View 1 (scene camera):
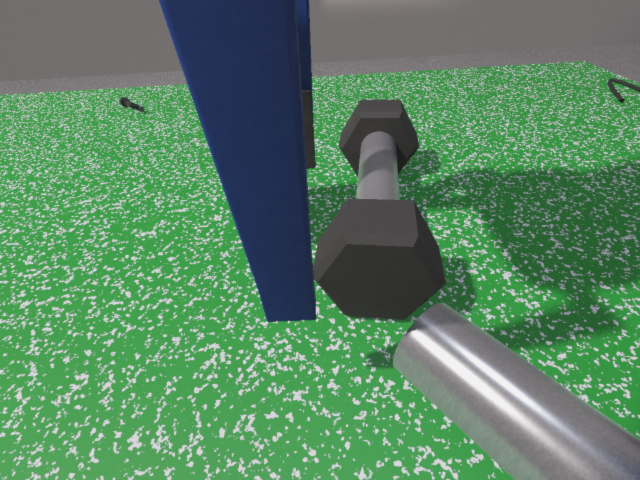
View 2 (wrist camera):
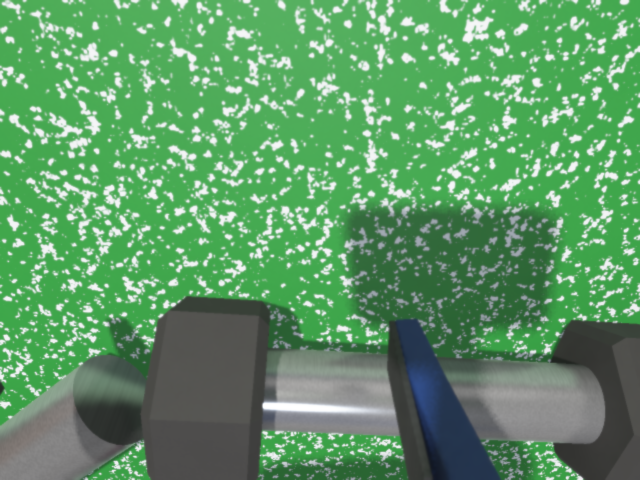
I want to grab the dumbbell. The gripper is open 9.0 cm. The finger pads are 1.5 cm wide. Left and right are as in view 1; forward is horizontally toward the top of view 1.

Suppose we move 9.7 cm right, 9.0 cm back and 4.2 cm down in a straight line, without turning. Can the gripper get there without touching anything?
No.
